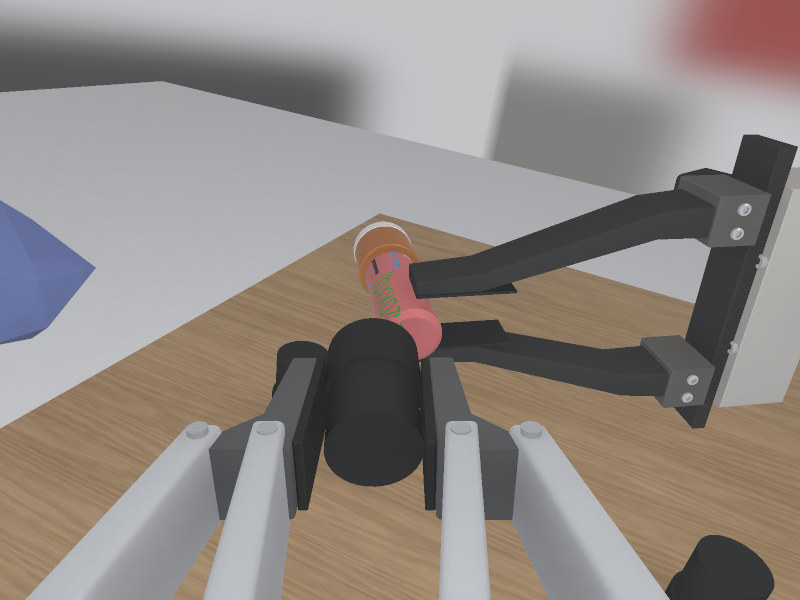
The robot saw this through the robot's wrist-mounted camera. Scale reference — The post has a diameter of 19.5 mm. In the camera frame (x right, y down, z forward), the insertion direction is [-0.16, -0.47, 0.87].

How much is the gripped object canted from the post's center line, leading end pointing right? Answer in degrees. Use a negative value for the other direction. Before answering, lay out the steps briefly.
Leading end at (372, 356)
30 mm back along its center line: (373, 422)
If it were straight, that would be at (386, 419)
The difference has a component of 13.0 px left
At about 3.88 px/mm, that's 13.0 / 3.88 = 3.4 mm
Its back end leans asin(3.4 / 30) = 7° that way, so its leading end points right
=> 7
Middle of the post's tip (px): (413, 339)
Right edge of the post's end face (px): (436, 332)
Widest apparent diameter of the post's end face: 49 px
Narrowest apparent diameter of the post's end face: 41 px
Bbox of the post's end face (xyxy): [388, 317, 437, 359]
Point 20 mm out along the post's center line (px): (425, 375)
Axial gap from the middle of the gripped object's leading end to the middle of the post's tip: 4.8 mm
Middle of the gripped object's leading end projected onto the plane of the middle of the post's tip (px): (371, 347)
